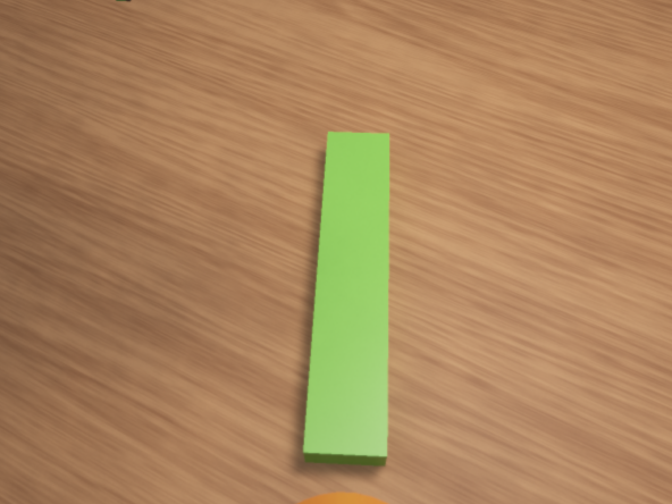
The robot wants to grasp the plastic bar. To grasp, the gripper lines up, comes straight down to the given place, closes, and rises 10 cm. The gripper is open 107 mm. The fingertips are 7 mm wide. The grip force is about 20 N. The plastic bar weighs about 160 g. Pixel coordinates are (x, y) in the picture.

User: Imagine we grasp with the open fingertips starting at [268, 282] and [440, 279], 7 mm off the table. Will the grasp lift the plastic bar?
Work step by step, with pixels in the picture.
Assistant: Way in: clear.
The fingers overlap it by 12 mm from their tips.
Width at the pads: 43 mm
Once gripped, the pads press on it head-on.
Weight: about 160 g
Center of mass: [352, 276], 2 mm horizontally from the middle of where it's gripped
The pads can hold that.
Answer: Yes.
